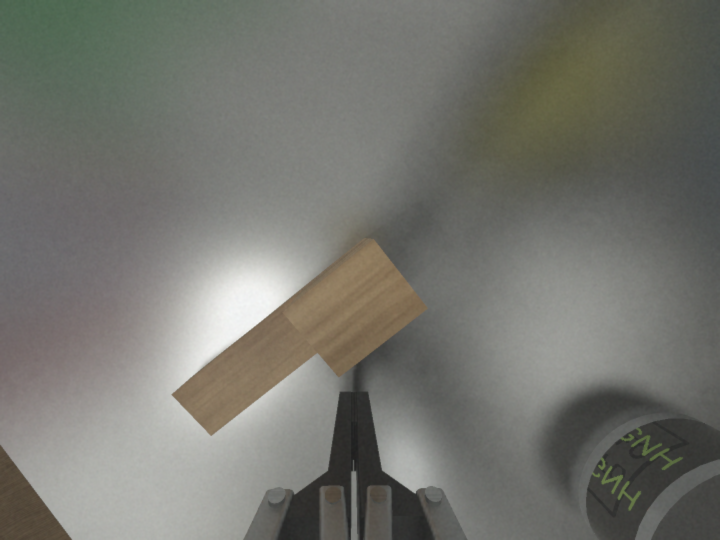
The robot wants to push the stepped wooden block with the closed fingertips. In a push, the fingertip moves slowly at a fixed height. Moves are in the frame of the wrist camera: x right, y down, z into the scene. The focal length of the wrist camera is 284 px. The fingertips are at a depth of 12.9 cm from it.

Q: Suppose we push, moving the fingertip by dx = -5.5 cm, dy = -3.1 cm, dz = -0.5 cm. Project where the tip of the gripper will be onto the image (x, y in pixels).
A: (226, 348)

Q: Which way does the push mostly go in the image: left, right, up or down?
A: left

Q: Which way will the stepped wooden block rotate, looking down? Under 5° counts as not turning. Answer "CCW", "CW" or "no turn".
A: CW

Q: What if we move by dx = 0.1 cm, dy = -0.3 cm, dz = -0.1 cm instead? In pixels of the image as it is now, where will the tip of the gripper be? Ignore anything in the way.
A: (355, 407)

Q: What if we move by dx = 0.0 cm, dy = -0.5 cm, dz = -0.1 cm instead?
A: (353, 402)

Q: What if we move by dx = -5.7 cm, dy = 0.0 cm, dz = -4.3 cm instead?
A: (163, 484)

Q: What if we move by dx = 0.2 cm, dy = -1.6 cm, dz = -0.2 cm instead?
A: (357, 381)

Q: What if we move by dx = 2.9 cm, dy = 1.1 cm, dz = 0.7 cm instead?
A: (413, 429)
